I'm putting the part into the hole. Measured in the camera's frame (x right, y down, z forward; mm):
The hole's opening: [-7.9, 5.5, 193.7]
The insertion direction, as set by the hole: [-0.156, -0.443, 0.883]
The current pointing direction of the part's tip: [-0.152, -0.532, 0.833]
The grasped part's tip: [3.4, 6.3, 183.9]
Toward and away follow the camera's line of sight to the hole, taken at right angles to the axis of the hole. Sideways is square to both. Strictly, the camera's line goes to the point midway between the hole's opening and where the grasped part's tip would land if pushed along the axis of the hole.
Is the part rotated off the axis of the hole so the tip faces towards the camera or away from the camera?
Towards
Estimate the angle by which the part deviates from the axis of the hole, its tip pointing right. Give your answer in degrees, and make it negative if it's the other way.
1.7
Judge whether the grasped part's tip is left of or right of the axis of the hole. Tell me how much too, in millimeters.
10.4 mm right
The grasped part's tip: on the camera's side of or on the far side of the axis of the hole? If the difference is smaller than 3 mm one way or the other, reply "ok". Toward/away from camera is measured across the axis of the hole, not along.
ok
